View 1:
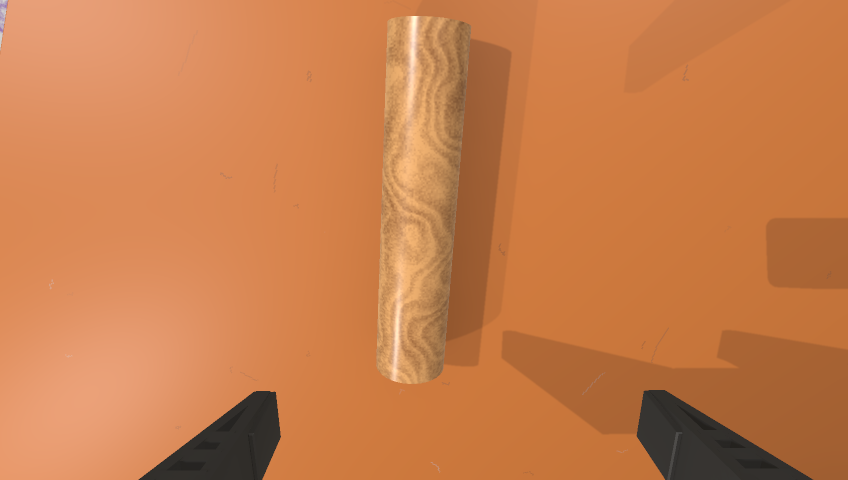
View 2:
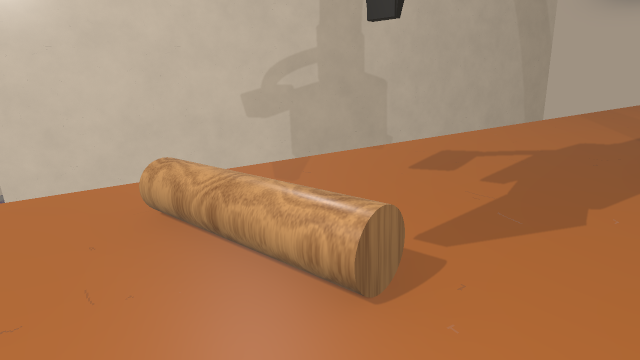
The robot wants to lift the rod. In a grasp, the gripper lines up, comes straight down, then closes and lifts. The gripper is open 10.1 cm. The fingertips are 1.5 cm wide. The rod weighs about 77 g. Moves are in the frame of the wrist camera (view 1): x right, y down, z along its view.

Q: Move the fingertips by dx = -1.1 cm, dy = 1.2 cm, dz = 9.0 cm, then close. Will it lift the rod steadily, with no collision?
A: Yes

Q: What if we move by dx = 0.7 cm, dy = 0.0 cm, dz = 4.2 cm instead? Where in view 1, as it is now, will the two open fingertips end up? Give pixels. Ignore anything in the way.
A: (335, 370) and (605, 369)

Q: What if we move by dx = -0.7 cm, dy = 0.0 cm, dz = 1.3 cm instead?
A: (269, 397) and (595, 396)

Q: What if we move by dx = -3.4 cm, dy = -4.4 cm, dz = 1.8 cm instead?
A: (190, 253) and (505, 252)

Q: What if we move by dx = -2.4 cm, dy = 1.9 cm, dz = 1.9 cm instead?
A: (224, 449) and (537, 448)

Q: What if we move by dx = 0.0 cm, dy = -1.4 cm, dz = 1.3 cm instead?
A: (292, 351) and (619, 350)

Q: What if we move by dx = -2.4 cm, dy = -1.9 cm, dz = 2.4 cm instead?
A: (231, 330) and (533, 329)
